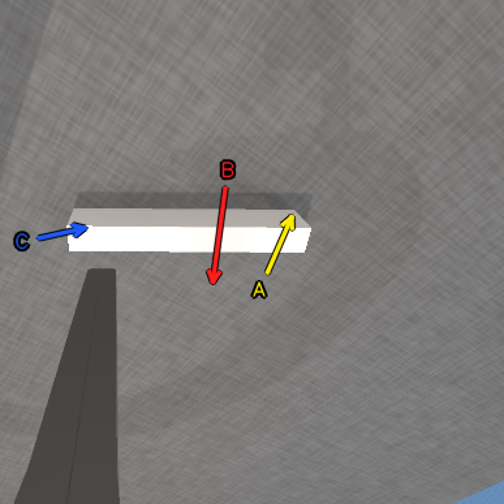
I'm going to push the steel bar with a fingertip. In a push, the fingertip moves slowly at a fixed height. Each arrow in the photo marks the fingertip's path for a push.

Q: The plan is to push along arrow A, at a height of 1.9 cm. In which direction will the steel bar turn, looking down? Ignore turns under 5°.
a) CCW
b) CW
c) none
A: a
